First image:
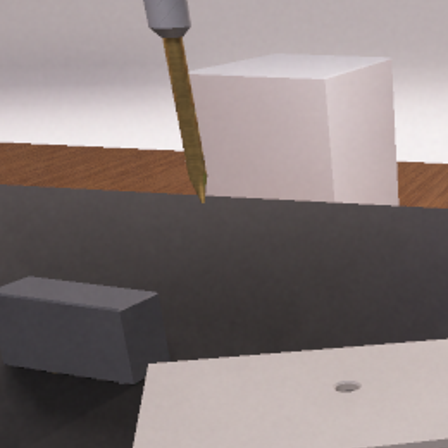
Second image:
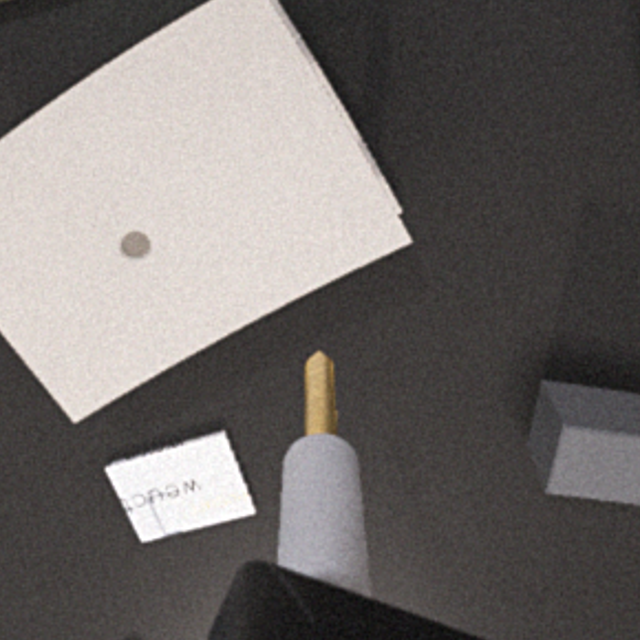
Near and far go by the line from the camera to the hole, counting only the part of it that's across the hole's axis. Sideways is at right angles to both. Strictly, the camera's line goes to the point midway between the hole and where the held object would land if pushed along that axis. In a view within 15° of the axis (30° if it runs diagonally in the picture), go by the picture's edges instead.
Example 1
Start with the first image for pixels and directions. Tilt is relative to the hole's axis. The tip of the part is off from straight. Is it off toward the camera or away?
away
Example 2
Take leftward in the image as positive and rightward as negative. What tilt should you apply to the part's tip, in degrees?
2°
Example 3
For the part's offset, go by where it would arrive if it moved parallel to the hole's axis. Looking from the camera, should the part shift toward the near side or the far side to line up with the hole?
Near side
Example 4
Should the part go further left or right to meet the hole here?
right
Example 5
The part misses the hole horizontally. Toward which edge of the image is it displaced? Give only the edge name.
left
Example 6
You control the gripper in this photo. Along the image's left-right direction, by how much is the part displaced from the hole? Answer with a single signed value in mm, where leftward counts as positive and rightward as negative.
+27.2 mm
